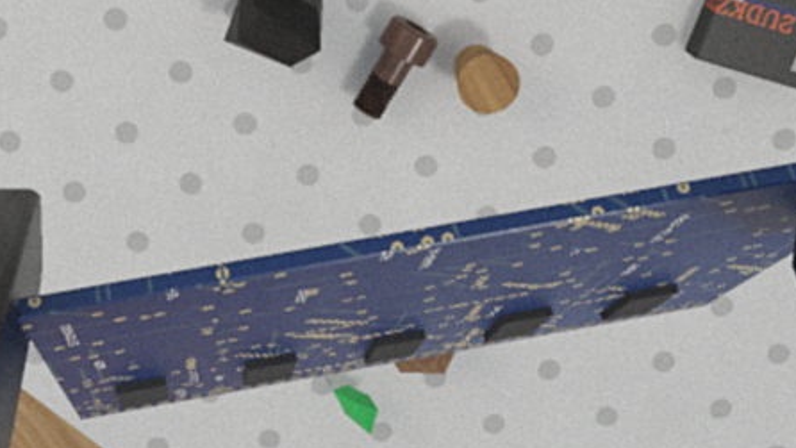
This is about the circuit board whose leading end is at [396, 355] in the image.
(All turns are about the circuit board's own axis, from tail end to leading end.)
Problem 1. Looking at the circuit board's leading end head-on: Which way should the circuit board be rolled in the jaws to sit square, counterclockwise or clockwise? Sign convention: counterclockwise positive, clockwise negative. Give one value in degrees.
10
